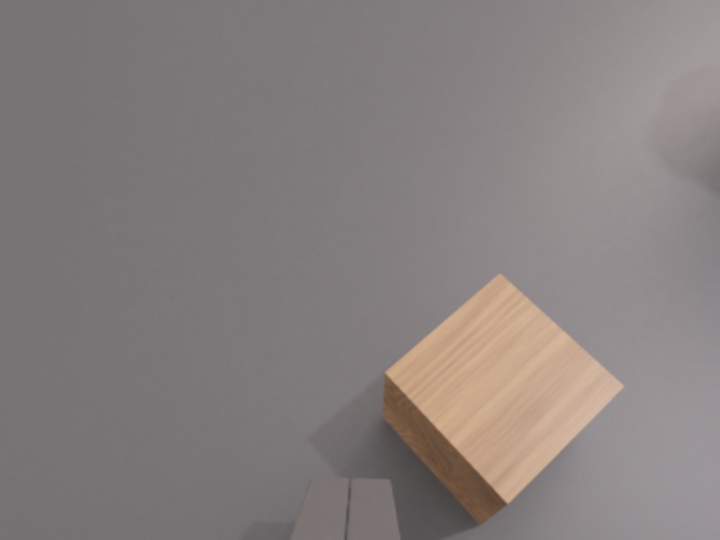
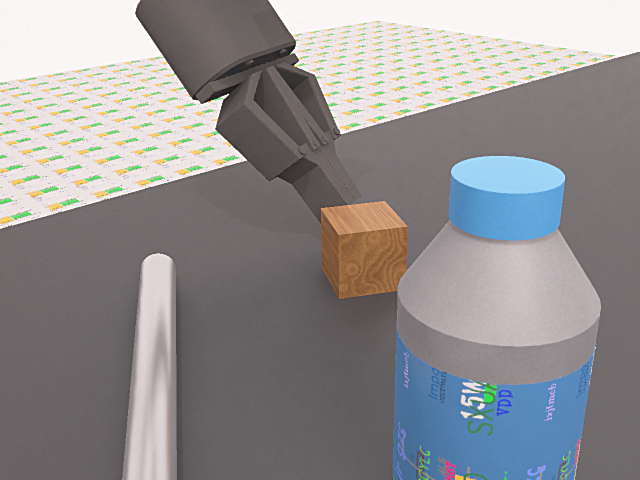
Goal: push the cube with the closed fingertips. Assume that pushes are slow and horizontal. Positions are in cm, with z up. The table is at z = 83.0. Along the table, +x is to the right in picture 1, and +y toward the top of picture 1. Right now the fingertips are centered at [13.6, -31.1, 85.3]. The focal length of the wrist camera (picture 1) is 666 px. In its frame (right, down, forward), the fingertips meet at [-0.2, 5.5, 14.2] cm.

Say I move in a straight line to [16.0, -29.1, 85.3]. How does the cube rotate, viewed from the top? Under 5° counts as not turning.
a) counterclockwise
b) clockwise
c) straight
c
